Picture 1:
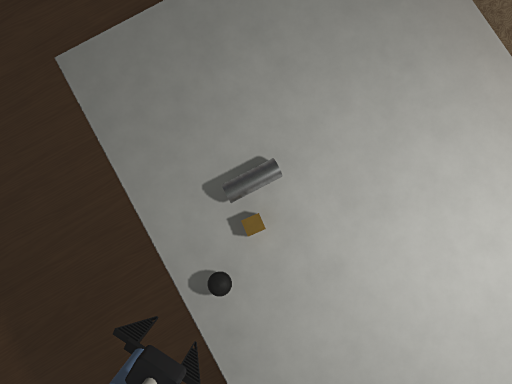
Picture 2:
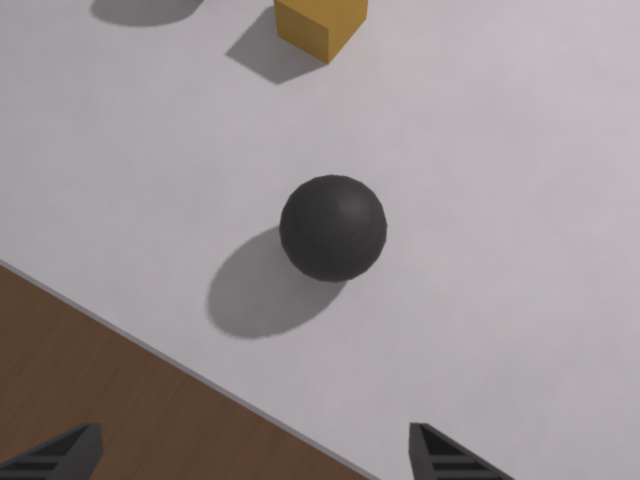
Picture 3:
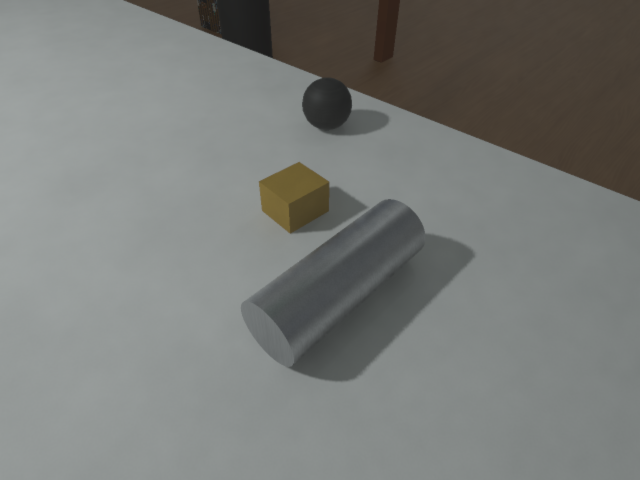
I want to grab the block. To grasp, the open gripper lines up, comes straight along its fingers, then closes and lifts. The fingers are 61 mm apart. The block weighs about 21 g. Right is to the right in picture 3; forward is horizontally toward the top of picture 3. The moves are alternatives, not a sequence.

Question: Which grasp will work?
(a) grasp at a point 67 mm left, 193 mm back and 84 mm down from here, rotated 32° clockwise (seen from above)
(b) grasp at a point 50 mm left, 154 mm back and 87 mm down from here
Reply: (a)

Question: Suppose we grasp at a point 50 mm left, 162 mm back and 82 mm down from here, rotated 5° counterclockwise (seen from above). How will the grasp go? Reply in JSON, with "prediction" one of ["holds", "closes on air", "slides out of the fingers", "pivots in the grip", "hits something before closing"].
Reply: {"prediction": "slides out of the fingers"}

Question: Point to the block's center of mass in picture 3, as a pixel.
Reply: [294, 196]
